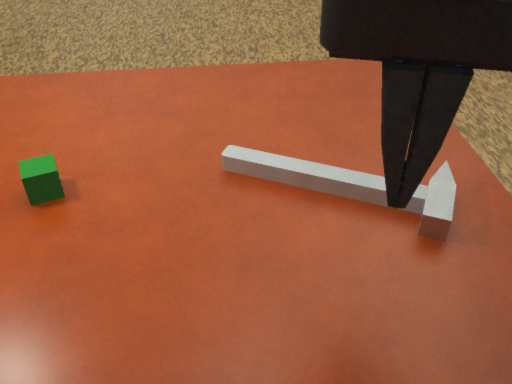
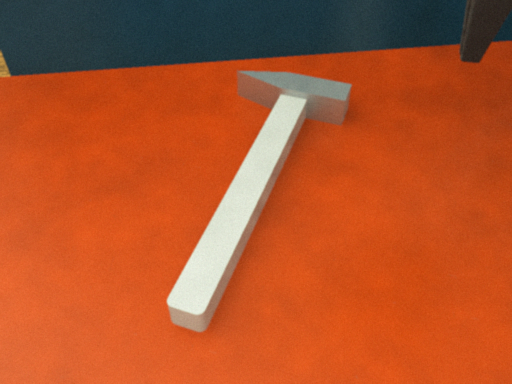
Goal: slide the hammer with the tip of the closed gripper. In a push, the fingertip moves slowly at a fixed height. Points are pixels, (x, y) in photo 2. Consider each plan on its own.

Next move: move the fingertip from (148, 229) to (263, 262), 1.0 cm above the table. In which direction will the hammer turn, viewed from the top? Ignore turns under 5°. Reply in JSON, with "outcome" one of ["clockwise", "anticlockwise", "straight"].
{"outcome": "anticlockwise"}

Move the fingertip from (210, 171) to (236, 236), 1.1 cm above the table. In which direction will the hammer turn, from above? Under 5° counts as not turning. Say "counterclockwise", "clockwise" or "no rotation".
counterclockwise

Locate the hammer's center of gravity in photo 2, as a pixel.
(295, 106)

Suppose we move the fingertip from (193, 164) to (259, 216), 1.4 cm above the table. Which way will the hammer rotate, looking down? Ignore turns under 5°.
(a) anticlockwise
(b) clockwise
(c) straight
a

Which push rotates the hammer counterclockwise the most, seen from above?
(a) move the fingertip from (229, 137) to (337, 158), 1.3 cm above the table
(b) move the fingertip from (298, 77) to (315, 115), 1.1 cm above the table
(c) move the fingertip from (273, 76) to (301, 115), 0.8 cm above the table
(a)
